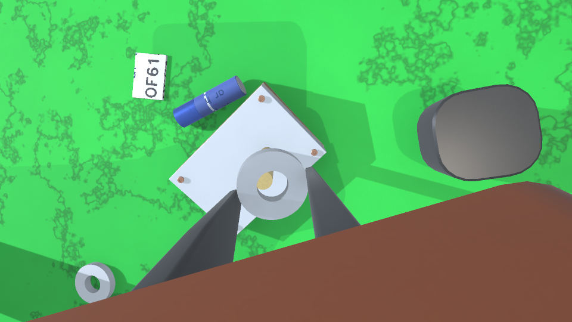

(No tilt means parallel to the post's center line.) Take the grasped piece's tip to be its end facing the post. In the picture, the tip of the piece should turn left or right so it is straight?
right

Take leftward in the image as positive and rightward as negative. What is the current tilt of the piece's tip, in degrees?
6°

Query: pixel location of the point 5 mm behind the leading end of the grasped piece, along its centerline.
(272, 185)

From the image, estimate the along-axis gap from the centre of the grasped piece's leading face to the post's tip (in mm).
16.2

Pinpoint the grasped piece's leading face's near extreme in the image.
(276, 148)

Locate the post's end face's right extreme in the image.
(272, 181)

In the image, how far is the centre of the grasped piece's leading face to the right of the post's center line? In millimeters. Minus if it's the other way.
4.2

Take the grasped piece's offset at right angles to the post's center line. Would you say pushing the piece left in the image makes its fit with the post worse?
No

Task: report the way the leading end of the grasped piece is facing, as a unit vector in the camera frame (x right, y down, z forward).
[-0.12, -0.25, 0.96]

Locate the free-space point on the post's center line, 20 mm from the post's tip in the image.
(260, 195)

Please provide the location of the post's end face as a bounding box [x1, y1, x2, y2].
[252, 171, 272, 189]

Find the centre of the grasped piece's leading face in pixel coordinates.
(271, 181)

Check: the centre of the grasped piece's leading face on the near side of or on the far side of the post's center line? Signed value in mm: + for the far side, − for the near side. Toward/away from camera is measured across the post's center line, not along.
-5.3

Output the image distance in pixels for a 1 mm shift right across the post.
2.1

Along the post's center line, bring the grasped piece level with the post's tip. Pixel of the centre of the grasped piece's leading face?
(272, 171)

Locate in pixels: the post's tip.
(262, 180)
